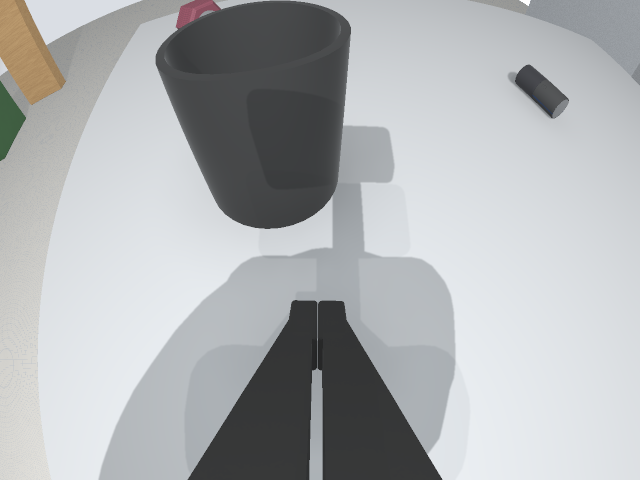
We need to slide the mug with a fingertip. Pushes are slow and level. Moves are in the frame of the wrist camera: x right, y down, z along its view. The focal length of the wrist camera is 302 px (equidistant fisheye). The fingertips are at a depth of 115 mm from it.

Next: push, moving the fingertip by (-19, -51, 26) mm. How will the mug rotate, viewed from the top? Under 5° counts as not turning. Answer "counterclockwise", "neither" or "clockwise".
neither

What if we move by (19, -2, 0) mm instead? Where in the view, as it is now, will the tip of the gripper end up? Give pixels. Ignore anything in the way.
(365, 311)

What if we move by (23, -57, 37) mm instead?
(363, 187)
